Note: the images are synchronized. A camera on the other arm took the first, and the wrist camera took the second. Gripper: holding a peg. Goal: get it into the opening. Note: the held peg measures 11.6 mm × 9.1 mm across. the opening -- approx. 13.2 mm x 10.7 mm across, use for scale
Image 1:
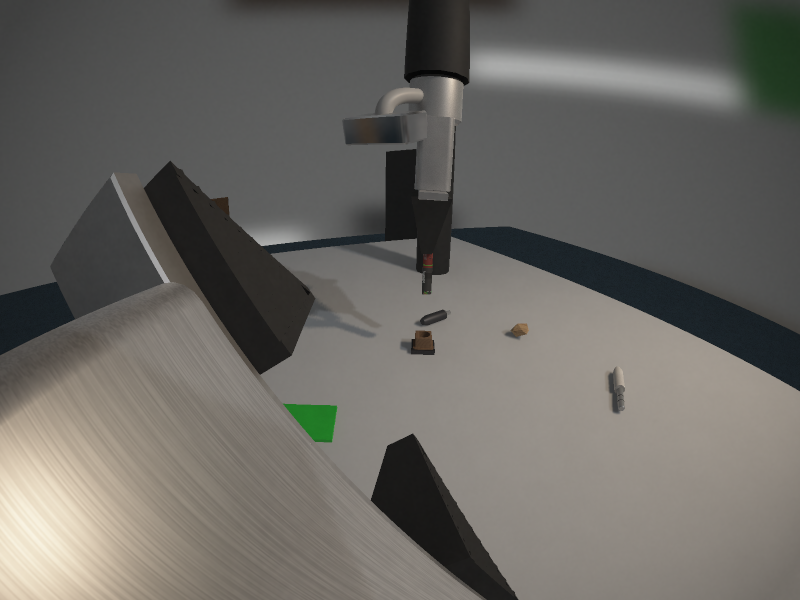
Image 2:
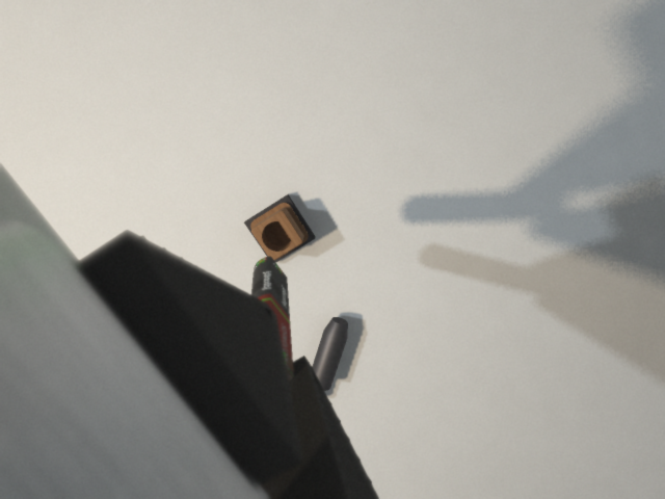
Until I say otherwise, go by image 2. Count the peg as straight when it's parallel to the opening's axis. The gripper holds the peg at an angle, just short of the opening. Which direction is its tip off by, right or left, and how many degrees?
Left, 6 degrees

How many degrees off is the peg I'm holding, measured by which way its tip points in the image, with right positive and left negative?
-6°

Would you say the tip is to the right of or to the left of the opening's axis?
Right

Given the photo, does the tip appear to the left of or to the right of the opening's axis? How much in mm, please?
Right, 2 mm

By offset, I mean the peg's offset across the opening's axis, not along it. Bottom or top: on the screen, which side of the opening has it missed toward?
bottom

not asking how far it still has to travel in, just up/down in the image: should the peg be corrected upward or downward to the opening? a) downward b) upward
b

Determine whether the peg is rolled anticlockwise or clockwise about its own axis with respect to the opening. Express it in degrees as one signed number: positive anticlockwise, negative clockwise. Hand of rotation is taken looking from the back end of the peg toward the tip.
0

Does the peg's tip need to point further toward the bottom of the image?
Yes

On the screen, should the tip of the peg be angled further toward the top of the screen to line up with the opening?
No
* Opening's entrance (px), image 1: (423, 334)
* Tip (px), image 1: (425, 293)
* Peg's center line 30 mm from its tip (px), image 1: (426, 262)
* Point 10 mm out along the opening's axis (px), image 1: (423, 325)
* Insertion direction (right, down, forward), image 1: [-0.02, 0.93, 0.37]
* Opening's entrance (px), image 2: (277, 236)
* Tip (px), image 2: (271, 272)
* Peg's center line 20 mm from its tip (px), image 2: (270, 302)
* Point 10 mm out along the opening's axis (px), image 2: (275, 241)
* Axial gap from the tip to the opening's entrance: 42 mm
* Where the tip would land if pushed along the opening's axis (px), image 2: (281, 242)
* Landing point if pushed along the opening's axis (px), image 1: (423, 332)
